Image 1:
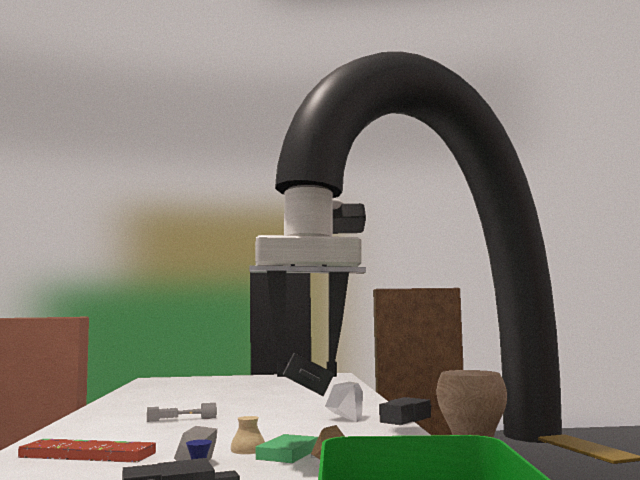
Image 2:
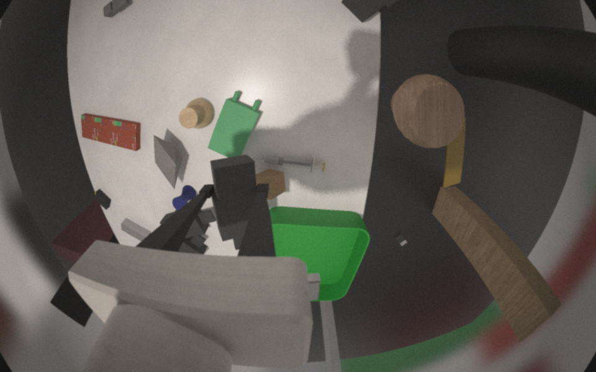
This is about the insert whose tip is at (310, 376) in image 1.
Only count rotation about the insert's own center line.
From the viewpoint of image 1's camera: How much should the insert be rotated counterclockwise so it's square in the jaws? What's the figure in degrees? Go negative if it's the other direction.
27
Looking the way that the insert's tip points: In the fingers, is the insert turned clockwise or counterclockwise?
counterclockwise
